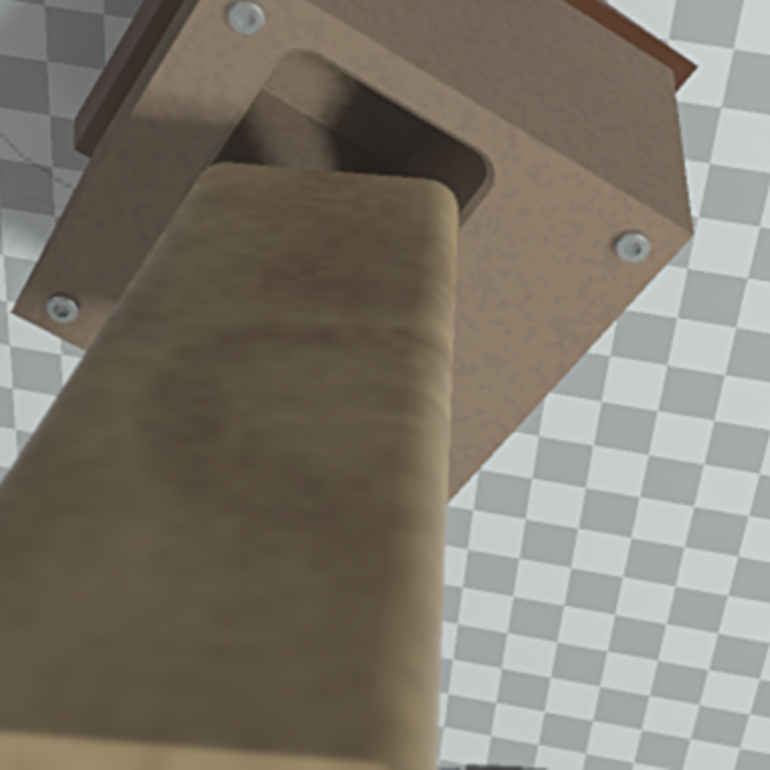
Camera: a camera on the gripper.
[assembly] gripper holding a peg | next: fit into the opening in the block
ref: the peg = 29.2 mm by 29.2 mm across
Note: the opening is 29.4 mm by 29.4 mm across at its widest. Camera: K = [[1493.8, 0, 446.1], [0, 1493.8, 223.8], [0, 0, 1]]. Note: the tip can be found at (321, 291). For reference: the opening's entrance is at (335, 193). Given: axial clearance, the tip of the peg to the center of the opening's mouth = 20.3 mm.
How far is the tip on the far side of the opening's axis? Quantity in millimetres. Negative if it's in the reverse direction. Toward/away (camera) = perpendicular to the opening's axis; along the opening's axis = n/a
+0.2
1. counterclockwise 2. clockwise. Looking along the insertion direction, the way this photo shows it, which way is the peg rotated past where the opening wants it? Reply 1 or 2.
1
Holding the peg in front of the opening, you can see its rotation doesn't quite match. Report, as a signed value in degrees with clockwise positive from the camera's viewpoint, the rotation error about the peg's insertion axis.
-29 degrees
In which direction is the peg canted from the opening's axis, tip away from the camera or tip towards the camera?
Away
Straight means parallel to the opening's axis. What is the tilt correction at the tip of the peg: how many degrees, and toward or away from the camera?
16° toward the camera
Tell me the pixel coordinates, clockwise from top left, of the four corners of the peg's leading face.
(208, 168), (449, 188), (430, 409), (200, 390)
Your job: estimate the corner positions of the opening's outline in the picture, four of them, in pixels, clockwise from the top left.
(290, 45), (498, 168), (374, 324), (177, 216)
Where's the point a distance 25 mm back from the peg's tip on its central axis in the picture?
(296, 379)
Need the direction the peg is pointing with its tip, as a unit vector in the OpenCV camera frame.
[0.02, -0.30, 0.95]
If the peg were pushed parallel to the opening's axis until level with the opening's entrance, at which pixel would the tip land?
(343, 196)
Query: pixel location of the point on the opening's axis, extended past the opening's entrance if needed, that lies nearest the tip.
(311, 287)
